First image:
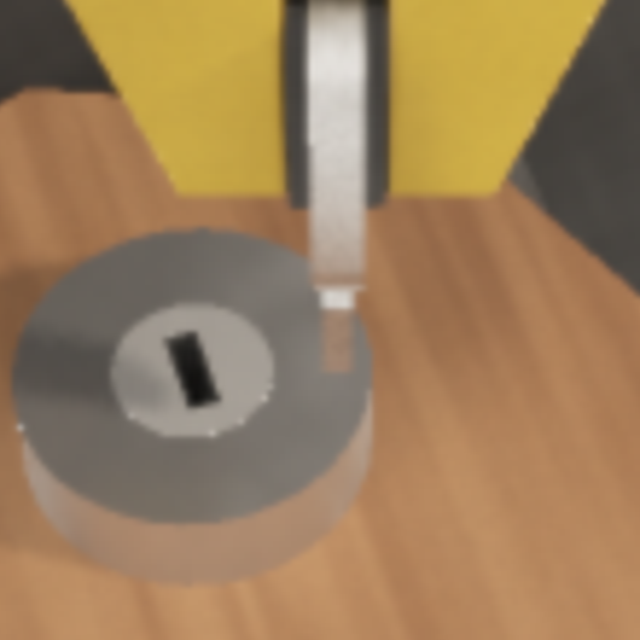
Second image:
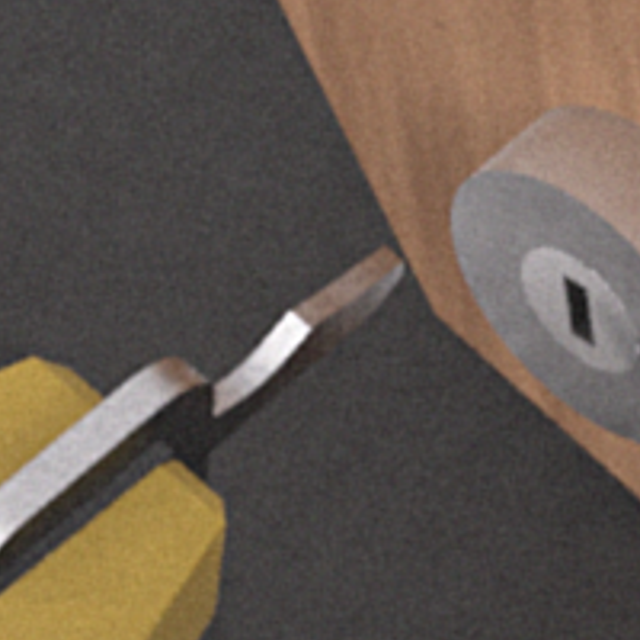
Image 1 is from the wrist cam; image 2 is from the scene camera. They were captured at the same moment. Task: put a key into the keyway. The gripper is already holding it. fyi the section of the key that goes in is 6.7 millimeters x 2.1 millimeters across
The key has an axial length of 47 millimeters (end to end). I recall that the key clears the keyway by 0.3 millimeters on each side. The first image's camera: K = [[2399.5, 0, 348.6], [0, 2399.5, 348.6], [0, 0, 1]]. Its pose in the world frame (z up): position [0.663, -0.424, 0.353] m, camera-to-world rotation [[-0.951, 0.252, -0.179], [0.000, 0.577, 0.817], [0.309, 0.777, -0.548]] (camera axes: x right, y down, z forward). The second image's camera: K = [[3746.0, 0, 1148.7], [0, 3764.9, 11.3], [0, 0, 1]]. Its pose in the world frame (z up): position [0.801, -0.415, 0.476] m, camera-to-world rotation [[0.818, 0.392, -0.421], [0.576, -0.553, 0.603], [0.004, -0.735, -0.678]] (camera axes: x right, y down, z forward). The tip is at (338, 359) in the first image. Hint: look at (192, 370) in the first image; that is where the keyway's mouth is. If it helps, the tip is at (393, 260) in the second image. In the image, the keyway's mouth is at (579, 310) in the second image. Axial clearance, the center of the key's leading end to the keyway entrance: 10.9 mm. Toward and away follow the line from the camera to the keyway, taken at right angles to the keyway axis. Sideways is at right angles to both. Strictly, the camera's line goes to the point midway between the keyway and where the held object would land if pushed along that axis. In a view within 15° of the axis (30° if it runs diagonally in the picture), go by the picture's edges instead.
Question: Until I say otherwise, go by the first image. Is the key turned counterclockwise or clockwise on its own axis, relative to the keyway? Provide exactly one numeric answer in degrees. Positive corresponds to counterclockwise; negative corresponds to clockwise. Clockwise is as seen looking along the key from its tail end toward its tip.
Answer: -18

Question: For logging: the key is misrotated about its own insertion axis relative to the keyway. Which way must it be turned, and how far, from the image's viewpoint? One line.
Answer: counterclockwise 18 degrees

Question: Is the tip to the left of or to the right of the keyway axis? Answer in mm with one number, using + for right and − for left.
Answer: 11.1

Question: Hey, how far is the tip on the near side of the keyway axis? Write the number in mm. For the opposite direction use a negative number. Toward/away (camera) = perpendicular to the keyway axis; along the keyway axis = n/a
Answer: 7.3

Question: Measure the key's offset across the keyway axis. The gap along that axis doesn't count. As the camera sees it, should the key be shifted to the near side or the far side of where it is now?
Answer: the far side
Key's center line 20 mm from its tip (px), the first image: (337, 188)
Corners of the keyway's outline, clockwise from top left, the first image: (163, 338), (195, 330), (221, 402), (188, 410)
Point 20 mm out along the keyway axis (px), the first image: (177, 212)
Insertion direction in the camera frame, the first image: [0.00, 0.58, 0.82]
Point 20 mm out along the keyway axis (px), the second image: (412, 461)
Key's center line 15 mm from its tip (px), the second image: (259, 374)
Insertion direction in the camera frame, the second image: [0.58, -0.55, 0.60]
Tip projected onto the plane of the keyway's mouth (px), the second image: (485, 181)
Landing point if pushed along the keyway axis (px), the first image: (338, 440)
